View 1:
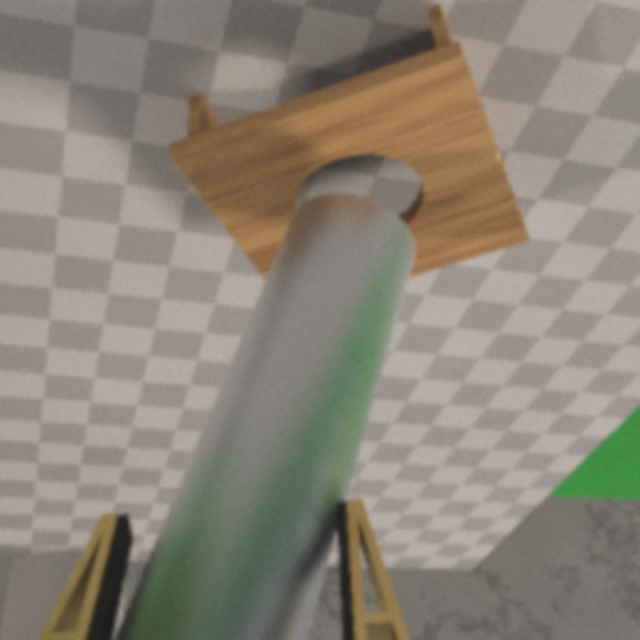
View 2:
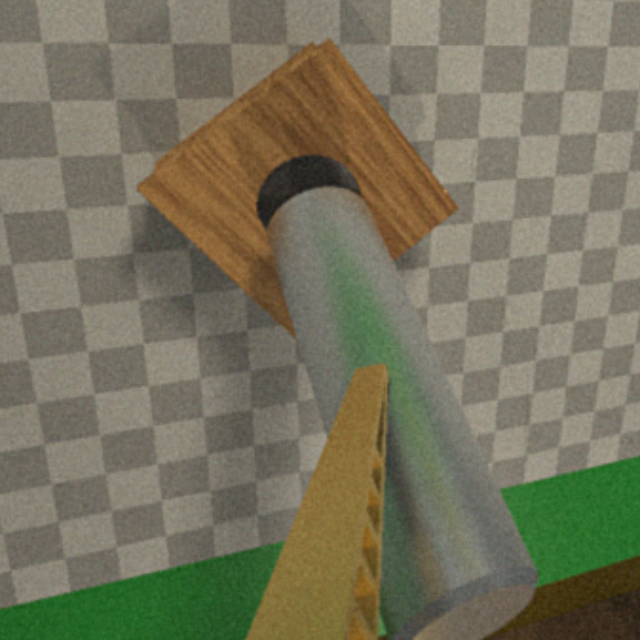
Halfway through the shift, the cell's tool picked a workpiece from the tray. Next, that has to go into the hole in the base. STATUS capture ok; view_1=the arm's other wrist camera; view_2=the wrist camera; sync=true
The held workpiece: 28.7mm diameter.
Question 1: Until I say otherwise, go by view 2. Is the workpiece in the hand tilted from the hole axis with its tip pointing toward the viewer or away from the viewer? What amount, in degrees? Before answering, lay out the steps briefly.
If it were straight, the workpiece would be seen about 24° from end-on
It's seen about 44° from end-on
Its rear end leans 44 - 24 = 20° away from the viewer, so its tip points toward the viewer
So: Toward, 20 degrees
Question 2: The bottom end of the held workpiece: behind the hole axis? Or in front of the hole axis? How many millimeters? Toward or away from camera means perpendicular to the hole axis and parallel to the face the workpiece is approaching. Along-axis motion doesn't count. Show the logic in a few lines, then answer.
View 2: tip at [318, 223], hole at [310, 204]
View 1: tip at [355, 233], hole at [359, 200]
Let g be the gap along the axis, d the offset away from view 2's camera, and s the offset to the right in view 2
s ≈ -0.2 mm
In view 2 it looks 5.6 mm out along the axis: 0.38 g + 0.92 d = 5.6
In view 1 it looks 7.1 mm out along the axis: 0.74 g - 0.01 d + 0.67 s = 7.1
Solving: g = 9.8 mm, d = 2.0 mm
So: Behind, 2.0 mm
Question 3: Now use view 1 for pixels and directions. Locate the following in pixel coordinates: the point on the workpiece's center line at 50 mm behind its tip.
[286, 427]
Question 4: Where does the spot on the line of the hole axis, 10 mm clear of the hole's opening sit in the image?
[364, 233]
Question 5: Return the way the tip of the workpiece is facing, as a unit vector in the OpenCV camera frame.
[0.27, -0.71, 0.65]
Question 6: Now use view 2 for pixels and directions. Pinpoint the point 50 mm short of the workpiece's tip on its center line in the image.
[371, 363]
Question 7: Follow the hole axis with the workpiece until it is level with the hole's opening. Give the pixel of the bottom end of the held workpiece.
[312, 210]
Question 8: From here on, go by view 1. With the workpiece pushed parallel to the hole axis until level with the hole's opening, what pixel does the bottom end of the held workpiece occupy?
[351, 200]
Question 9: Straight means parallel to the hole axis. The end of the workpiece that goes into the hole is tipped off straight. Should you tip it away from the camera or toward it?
toward
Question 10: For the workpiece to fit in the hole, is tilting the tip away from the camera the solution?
No
